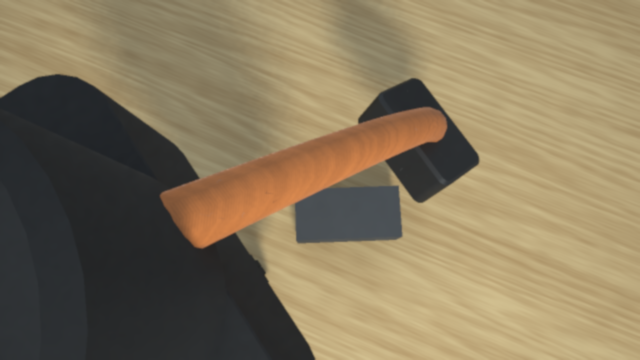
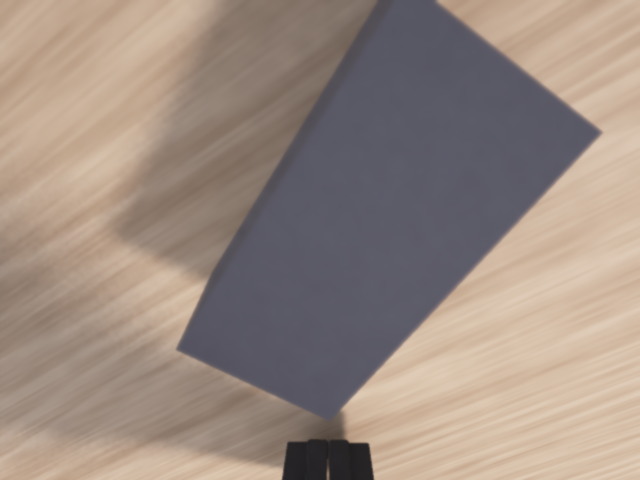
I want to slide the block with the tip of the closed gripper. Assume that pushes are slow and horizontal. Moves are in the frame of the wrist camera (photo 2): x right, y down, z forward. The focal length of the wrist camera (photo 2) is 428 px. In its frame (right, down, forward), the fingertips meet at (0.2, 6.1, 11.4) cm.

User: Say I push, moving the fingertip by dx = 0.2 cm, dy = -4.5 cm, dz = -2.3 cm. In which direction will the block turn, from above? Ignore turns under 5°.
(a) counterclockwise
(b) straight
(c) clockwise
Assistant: b

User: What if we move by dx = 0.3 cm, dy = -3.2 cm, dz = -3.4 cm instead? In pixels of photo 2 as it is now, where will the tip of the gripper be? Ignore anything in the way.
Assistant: (346, 397)
